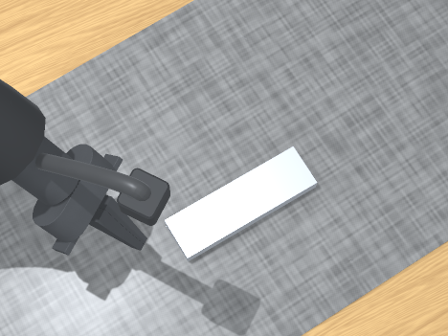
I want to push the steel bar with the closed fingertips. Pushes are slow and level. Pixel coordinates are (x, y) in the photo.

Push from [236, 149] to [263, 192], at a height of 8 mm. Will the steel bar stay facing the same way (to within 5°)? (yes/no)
no
